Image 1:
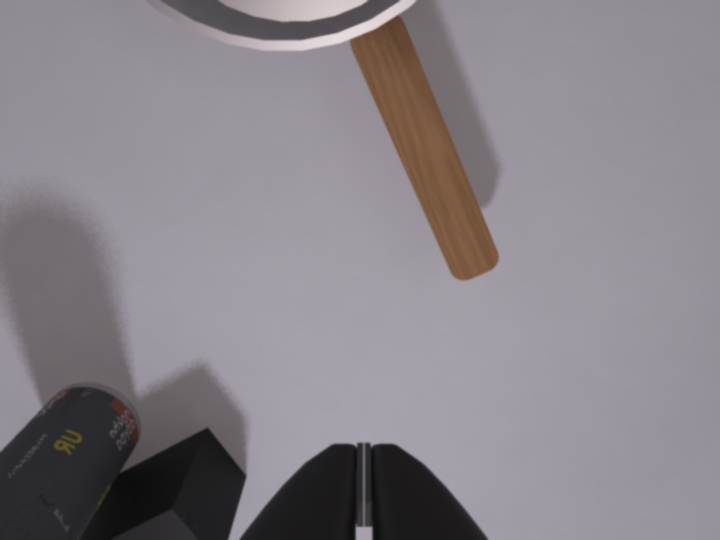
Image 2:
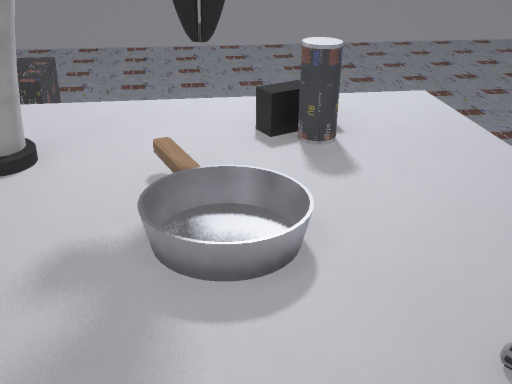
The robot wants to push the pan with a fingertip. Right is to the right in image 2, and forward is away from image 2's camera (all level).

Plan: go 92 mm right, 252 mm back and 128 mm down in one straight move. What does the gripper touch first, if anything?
The pan
